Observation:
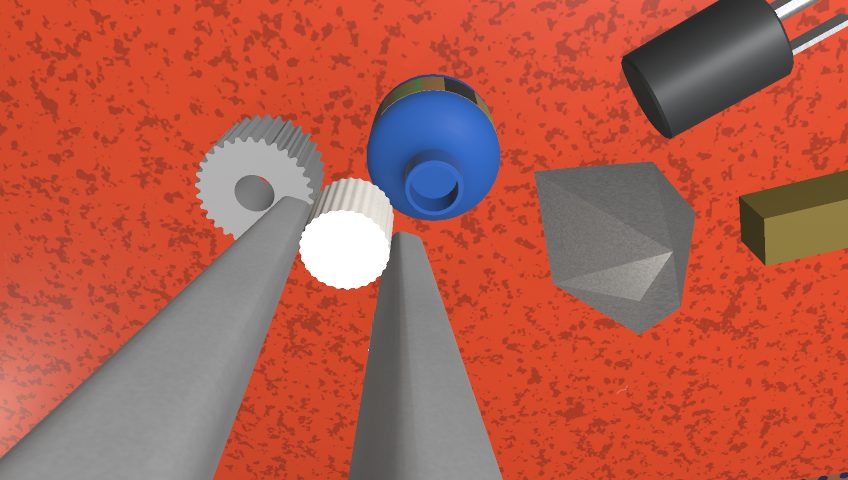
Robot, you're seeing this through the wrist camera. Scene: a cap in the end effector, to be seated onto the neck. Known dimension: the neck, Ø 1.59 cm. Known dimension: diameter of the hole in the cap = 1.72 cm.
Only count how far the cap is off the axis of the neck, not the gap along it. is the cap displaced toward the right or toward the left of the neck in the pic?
toward the left
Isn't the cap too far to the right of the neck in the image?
No
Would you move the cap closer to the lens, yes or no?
Yes
